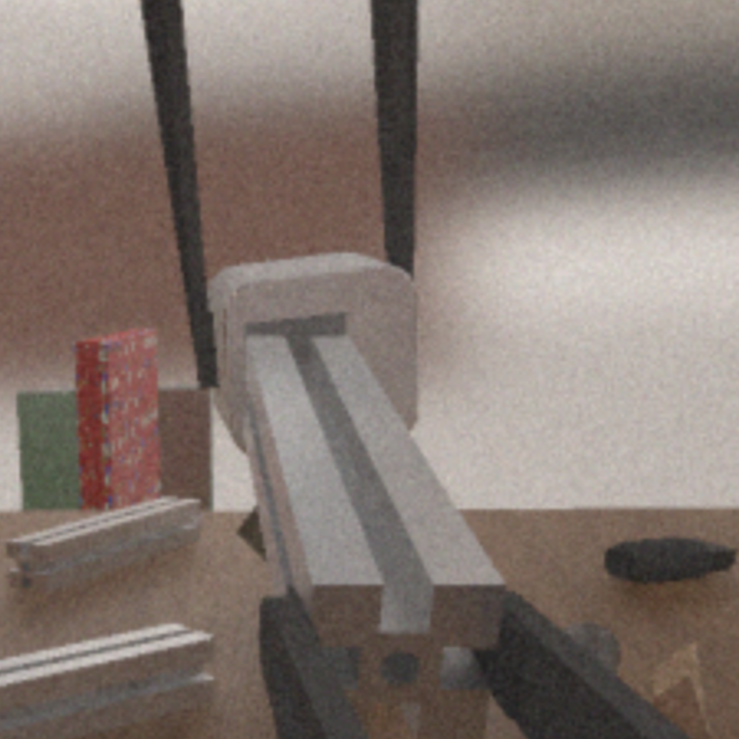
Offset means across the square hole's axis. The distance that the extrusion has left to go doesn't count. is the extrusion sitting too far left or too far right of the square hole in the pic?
too far left

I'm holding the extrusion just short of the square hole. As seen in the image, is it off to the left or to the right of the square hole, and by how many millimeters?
To the left, 2.0 mm

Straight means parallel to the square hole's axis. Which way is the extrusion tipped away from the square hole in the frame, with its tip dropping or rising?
rising

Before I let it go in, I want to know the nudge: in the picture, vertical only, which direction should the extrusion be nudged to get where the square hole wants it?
Up

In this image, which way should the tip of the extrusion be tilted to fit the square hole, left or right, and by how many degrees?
Left, 4.0 degrees

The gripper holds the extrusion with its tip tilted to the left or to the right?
The tip is tilted to the right.

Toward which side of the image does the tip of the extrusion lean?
Right

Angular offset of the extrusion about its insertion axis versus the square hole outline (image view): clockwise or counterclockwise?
clockwise

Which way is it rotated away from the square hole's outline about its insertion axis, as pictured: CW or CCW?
CW

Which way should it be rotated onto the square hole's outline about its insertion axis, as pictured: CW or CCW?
CCW
